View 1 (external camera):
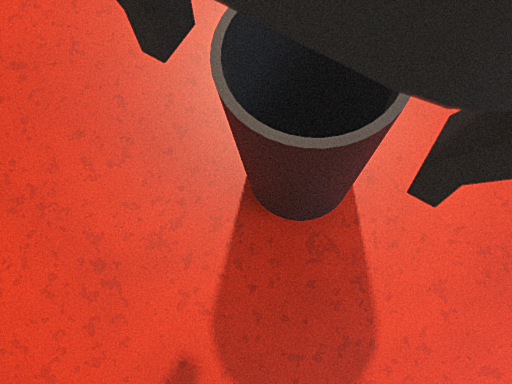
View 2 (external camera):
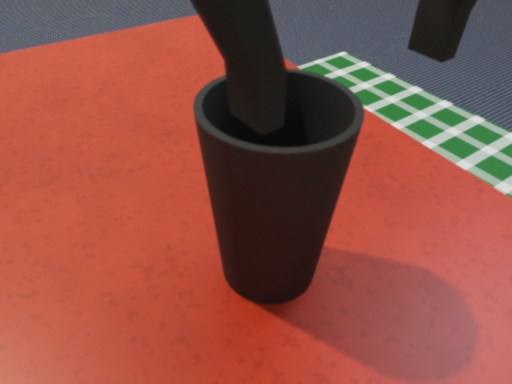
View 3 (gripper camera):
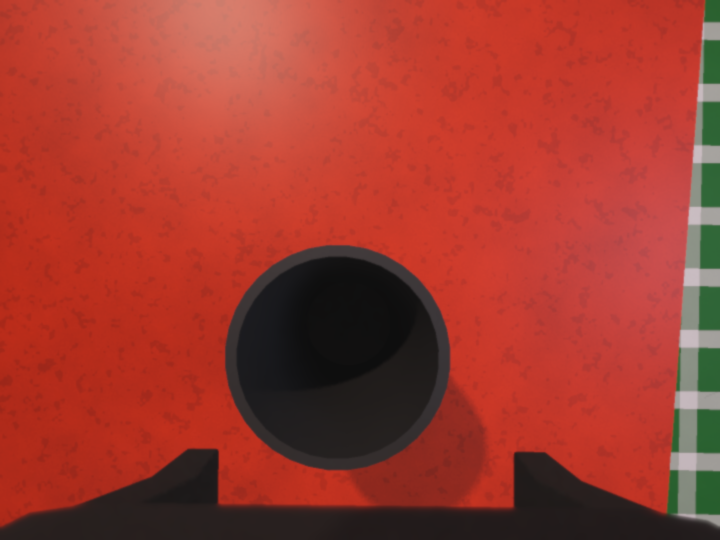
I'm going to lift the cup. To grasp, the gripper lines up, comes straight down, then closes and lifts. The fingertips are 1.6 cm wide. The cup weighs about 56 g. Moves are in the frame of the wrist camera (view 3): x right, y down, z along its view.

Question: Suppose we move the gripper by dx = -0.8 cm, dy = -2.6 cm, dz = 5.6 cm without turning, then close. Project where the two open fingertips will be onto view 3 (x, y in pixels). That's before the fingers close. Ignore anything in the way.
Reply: [239, 345] and [445, 346]

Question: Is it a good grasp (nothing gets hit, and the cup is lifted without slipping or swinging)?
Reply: Yes.

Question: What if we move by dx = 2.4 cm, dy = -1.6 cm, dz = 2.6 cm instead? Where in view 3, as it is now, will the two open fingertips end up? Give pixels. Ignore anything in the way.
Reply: [318, 391] and [563, 393]

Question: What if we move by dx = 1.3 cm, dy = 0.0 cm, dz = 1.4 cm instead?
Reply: [277, 458] and [542, 461]
